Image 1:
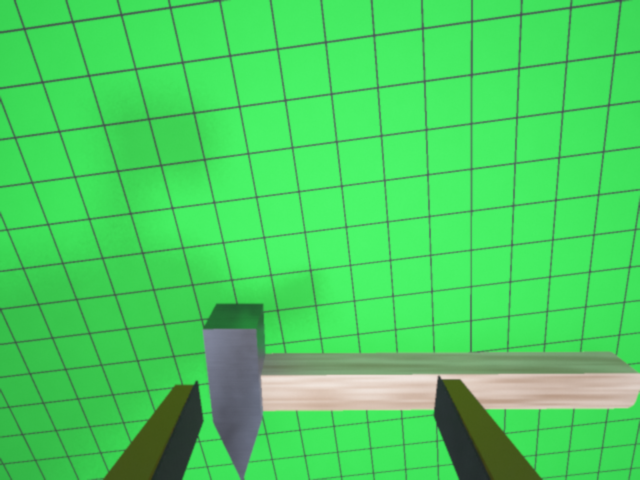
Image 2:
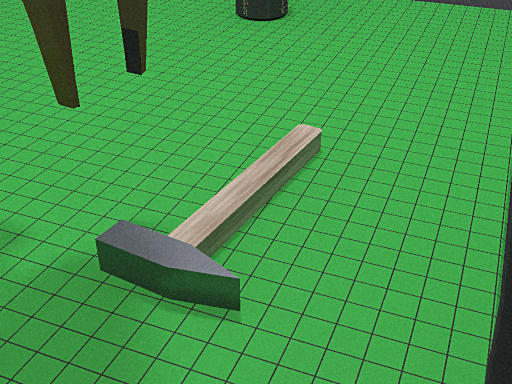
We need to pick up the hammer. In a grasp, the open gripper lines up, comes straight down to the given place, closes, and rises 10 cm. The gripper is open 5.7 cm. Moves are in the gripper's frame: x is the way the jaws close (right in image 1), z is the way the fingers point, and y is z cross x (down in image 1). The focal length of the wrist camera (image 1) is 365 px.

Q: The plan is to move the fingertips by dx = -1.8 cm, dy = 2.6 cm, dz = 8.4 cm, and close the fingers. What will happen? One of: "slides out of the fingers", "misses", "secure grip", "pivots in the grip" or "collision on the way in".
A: collision on the way in
